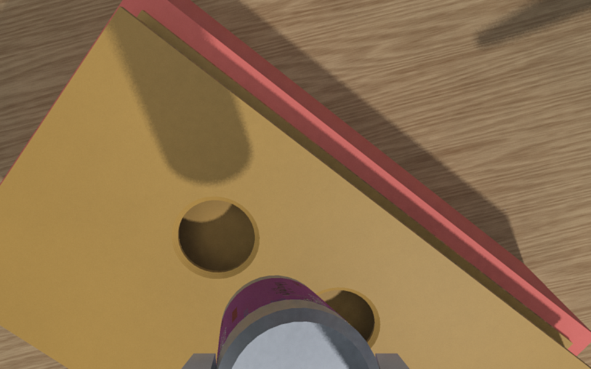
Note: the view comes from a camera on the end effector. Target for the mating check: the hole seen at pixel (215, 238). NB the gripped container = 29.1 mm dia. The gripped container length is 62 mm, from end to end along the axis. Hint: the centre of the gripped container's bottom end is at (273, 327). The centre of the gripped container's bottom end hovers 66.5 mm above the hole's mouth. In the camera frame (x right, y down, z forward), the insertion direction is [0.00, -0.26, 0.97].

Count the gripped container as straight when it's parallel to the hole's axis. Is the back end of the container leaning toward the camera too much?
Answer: Yes
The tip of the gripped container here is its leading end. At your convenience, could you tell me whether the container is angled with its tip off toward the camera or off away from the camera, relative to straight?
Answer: Away
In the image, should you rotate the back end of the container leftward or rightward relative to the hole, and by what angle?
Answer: Leftward, 2°
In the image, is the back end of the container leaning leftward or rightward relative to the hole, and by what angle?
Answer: Rightward, 2°
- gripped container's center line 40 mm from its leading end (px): (287, 364)
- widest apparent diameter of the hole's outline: 78 px
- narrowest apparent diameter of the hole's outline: 72 px
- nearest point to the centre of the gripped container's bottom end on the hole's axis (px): (182, 323)
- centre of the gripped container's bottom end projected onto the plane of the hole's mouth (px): (280, 241)
